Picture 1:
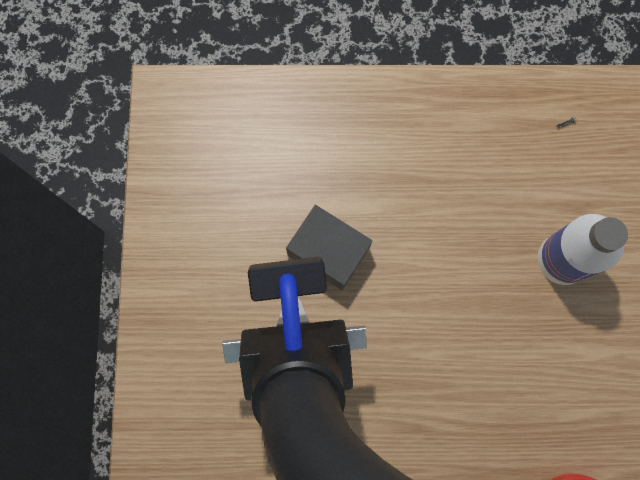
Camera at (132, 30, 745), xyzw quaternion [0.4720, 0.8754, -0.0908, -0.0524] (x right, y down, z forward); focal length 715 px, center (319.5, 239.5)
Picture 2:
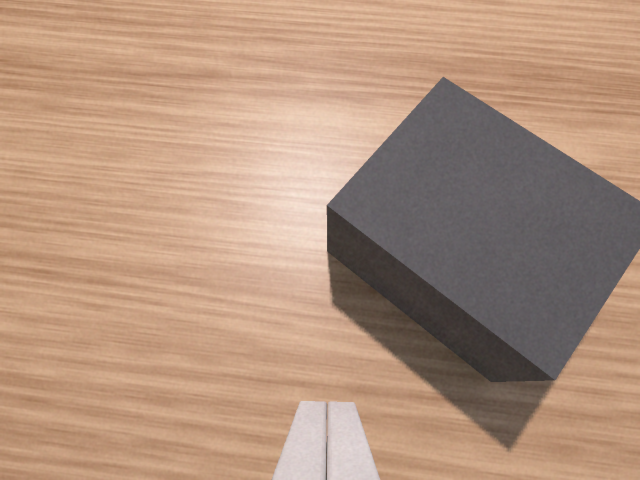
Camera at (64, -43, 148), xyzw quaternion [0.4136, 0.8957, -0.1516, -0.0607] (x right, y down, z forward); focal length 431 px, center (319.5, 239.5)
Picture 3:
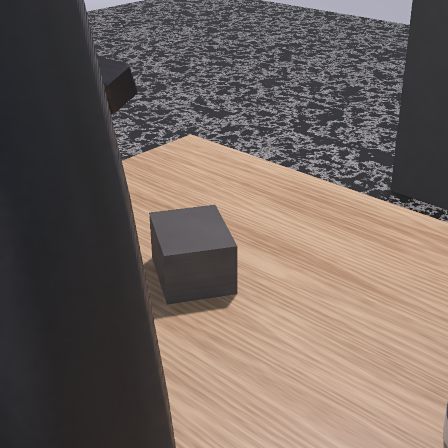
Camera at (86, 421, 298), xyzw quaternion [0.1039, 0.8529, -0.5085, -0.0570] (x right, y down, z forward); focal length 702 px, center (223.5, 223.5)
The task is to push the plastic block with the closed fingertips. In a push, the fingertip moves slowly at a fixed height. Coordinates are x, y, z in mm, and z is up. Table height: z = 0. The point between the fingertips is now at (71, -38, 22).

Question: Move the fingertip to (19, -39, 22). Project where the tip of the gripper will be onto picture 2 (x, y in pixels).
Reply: (436, 272)

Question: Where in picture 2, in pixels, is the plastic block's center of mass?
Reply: (468, 235)

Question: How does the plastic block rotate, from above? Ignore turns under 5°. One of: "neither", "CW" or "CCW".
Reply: neither
